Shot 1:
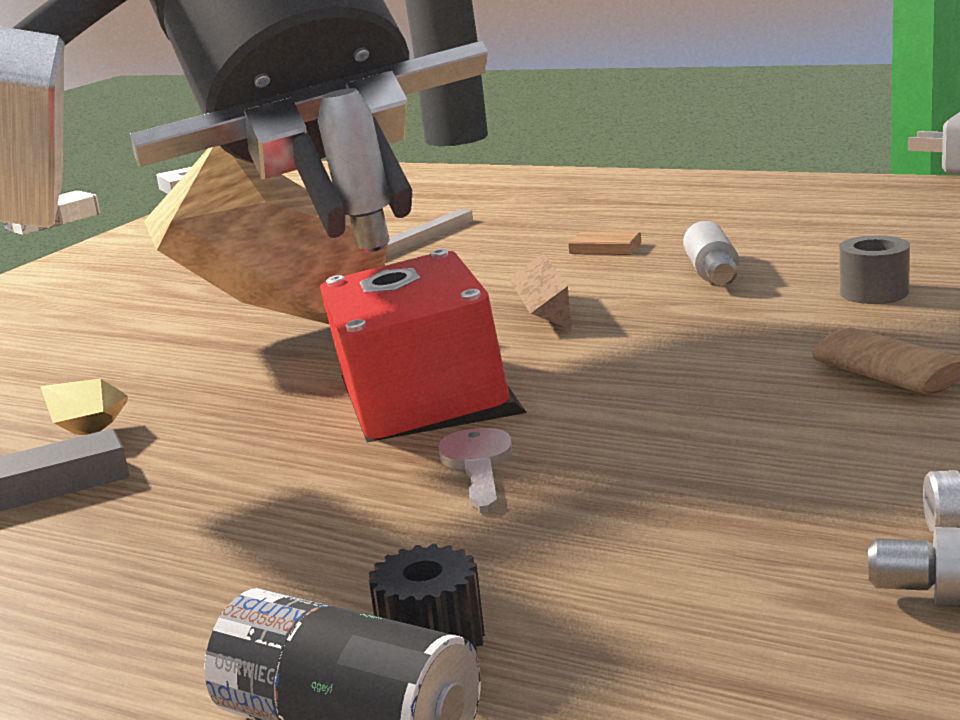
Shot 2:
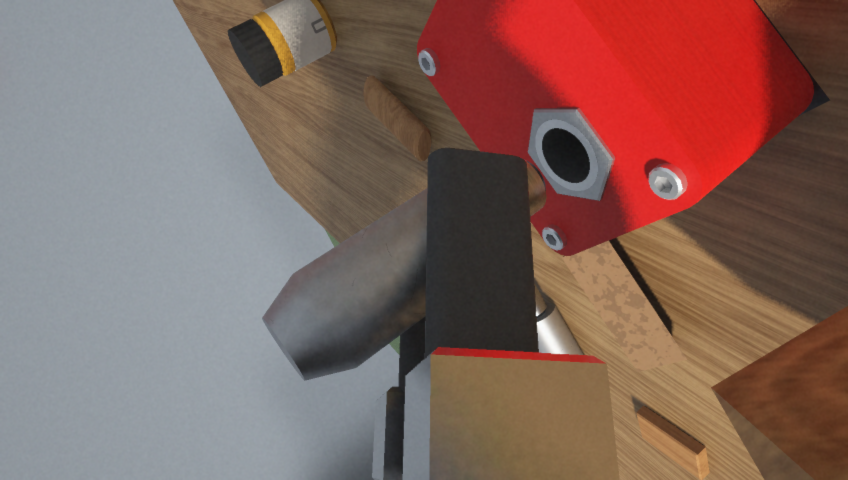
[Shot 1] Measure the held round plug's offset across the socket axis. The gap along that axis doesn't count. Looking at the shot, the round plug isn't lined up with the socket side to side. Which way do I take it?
Right
